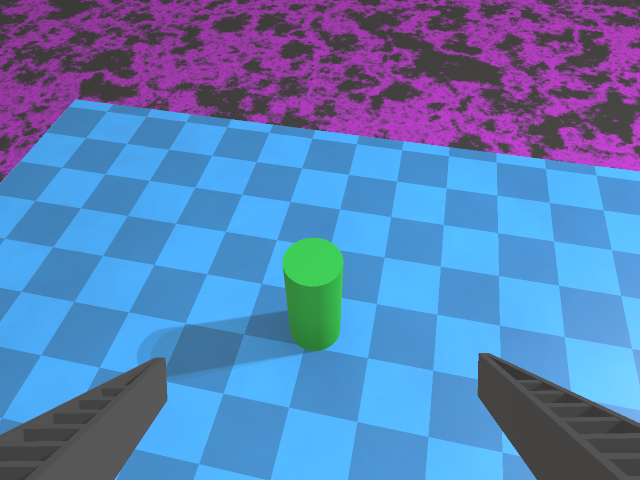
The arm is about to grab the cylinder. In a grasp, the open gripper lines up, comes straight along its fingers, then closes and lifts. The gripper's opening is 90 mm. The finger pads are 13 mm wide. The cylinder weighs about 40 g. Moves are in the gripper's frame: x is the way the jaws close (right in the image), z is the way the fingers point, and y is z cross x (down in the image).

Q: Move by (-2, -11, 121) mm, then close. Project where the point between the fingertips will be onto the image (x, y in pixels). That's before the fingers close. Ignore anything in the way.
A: (316, 271)

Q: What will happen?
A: It's held firmly, and lifts cleanly.

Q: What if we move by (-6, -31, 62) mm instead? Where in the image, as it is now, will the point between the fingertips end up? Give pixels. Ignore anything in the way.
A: (306, 245)

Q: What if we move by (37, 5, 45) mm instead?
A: (419, 343)
